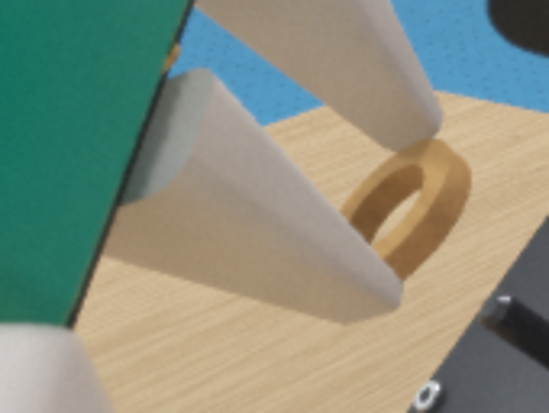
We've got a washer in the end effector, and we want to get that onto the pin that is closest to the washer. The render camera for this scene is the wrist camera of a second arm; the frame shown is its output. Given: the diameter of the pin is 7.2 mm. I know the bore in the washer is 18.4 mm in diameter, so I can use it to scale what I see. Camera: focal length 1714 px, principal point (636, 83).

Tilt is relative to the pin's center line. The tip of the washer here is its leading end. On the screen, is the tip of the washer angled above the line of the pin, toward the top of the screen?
No
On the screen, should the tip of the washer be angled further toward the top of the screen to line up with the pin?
Yes
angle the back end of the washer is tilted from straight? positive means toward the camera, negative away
-5°
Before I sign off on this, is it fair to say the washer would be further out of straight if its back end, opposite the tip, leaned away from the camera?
Yes
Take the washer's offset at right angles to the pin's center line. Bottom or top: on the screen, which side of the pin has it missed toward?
top
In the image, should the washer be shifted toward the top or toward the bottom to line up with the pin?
Toward the bottom
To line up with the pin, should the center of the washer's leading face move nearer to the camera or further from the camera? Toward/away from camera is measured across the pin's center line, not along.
Nearer
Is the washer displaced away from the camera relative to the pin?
Yes
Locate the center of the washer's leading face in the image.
(406, 228)
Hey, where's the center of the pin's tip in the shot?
(489, 305)
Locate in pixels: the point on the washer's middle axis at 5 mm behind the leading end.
(386, 210)
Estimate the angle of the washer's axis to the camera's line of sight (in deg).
66
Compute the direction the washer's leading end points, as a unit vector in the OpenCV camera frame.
[0.63, 0.64, 0.44]
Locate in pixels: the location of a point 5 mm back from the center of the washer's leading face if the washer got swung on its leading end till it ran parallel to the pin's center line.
(385, 213)
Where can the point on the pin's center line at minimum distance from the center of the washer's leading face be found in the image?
(402, 246)
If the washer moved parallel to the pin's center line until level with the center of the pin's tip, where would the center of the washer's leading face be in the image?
(493, 287)
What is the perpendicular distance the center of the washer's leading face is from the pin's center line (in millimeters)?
3.8
